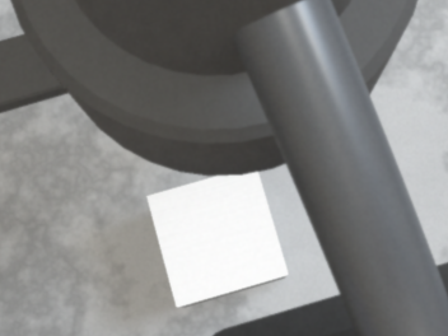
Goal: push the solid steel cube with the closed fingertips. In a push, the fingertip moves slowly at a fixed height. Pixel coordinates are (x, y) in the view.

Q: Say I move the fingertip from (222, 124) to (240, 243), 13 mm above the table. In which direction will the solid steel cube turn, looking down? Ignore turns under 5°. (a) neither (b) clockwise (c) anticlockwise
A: b
